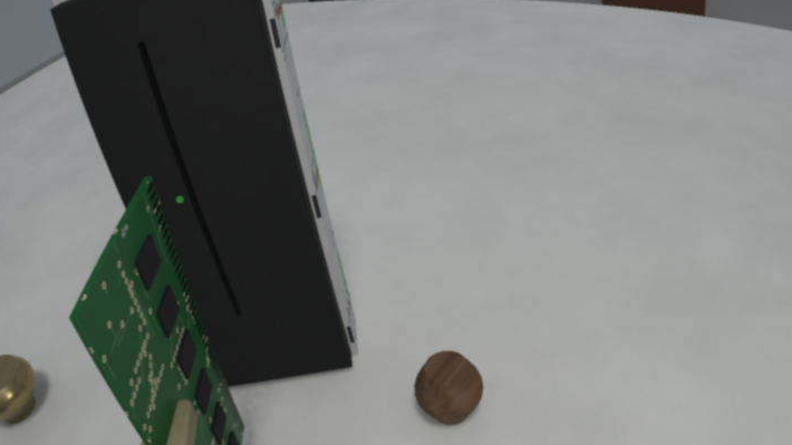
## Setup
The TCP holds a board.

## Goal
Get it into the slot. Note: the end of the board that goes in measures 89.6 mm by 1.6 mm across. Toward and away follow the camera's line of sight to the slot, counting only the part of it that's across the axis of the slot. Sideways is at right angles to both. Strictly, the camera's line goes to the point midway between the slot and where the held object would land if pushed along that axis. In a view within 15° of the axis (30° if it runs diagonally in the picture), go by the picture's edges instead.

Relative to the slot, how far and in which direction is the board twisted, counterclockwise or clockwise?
It's twisted 5° clockwise.
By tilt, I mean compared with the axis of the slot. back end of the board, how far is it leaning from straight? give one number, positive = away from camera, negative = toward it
+5°
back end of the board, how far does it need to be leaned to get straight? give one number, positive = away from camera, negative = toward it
-5°
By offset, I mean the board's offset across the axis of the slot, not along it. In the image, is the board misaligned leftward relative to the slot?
No
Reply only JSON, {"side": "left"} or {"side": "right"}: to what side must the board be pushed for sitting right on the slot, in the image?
{"side": "left"}
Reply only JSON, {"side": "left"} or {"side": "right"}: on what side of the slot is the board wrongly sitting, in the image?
{"side": "right"}
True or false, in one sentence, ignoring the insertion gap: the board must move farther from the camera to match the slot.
False, it must not move farther from the camera.
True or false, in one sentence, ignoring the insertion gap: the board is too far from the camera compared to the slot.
True, it is too far from the camera.
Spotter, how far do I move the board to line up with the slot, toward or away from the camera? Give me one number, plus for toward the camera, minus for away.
+18.8 mm
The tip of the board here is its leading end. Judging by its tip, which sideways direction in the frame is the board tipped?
Right
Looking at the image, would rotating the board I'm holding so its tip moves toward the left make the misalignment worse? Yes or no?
No
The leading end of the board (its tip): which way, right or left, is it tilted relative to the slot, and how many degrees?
Right, 4°
